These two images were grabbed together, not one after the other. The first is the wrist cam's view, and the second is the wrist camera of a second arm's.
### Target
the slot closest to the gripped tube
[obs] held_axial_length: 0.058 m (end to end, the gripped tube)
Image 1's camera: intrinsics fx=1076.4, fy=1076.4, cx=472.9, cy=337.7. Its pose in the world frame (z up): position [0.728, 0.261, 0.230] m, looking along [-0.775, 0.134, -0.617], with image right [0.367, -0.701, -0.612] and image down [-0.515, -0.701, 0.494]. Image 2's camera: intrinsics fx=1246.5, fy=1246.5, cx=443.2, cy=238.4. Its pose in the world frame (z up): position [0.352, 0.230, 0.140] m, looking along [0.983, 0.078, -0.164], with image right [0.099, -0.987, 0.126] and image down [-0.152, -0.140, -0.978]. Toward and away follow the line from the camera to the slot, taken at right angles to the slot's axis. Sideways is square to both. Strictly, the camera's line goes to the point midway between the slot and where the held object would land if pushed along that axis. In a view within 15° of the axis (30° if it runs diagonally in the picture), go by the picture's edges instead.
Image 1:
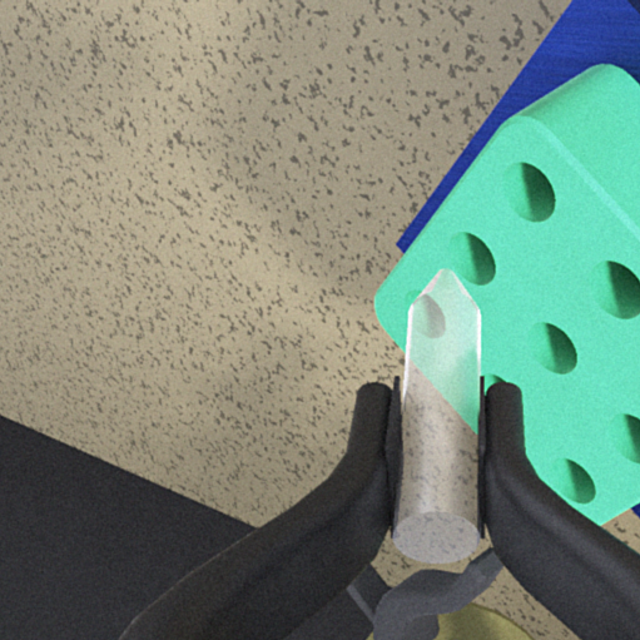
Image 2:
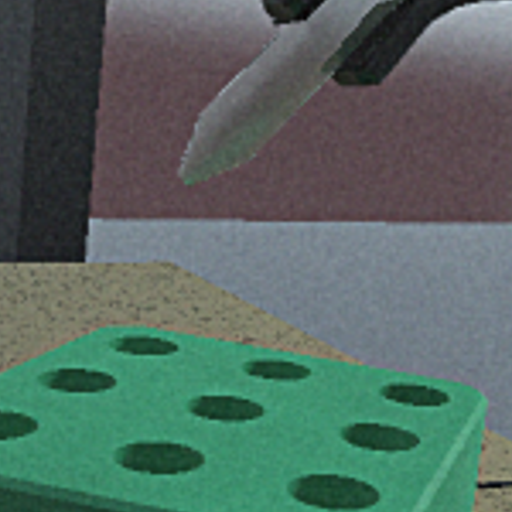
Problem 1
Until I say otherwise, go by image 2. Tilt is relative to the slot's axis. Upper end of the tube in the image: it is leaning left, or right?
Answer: right
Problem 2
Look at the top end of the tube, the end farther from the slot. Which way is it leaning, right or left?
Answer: Right
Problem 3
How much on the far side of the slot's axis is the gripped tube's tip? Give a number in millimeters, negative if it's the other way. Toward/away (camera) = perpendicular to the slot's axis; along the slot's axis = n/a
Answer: 1
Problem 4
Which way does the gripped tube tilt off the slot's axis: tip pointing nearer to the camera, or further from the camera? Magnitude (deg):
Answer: nearer, 1.9°
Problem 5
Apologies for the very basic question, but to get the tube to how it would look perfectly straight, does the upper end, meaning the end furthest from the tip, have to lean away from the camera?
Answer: No
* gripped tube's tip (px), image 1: (446, 275)
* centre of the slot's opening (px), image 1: (528, 192)
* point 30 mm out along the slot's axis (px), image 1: (434, 258)
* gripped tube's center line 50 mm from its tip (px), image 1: (438, 491)
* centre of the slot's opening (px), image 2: (143, 345)
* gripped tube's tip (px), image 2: (183, 180)
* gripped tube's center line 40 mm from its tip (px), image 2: (330, 27)
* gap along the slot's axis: 32 mm
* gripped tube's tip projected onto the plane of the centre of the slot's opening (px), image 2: (168, 346)
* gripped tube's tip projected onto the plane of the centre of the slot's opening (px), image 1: (547, 201)
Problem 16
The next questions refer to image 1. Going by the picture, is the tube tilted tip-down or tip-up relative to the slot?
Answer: tip-up
